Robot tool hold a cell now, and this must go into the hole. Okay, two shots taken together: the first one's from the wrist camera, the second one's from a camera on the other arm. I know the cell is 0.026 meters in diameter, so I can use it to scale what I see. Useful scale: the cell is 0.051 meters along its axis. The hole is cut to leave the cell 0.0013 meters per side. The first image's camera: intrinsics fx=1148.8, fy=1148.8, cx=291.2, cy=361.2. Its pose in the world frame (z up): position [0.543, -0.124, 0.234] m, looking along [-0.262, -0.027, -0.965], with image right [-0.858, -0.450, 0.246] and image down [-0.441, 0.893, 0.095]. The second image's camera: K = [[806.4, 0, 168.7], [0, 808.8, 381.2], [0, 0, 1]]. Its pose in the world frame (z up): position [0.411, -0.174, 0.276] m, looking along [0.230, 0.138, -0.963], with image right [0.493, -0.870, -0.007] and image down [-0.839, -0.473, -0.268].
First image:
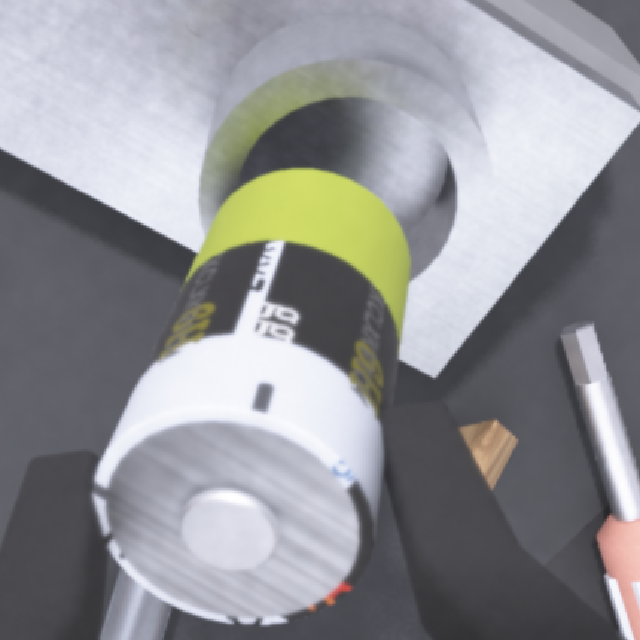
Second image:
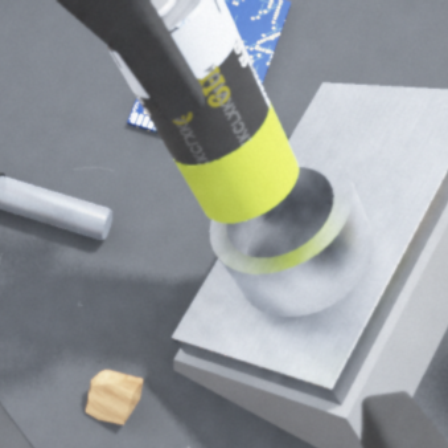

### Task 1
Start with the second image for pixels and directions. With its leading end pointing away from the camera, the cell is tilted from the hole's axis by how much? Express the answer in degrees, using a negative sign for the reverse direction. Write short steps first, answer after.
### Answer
If it were straight, the cell would be seen about 48° from end-on
It's seen about 56° from end-on
Its tail end leans 56 - 48 = 8° farther from the camera, so its leading end points closer to the camera
So: -8
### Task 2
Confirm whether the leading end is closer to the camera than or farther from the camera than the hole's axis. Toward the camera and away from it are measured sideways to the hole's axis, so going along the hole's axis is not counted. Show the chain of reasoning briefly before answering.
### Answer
The second image: leading end at [250, 186], hole at [278, 211]
The first image: leading end at [307, 262], hole at [346, 204]
Let g be the gap along the axis, d the offset away from the second image's camera, and s the offset to the right in the second image
s ≈ -3.3 mm
In the second image it looks 8.9 mm out along the axis: 0.71 g + 0.7 d + 0.01 s = 8.9
In the first image it looks -5.3 mm across the axis (right is positive): -0.96 d - 0.26 s = -5.3
Solving: g = 6.3 mm, d = 6.4 mm
So: farther
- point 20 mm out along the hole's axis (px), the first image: [350, 278]
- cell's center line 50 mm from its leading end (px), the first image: [230, 525]
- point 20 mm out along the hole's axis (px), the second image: [249, 157]
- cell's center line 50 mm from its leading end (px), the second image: [157, 10]
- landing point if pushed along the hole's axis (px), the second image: [259, 202]
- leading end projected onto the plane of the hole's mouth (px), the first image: [308, 240]
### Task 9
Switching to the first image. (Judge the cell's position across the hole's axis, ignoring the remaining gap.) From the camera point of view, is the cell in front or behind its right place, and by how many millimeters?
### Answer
Behind, 5.0 mm
